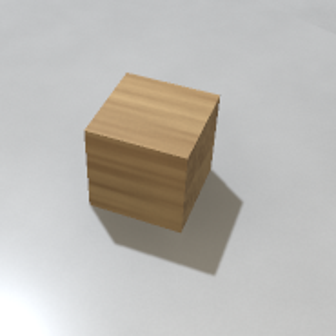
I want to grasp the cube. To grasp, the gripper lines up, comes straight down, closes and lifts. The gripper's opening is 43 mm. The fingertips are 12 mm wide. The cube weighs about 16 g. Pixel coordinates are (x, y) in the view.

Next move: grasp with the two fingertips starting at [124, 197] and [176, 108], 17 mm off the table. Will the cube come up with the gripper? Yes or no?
Yes
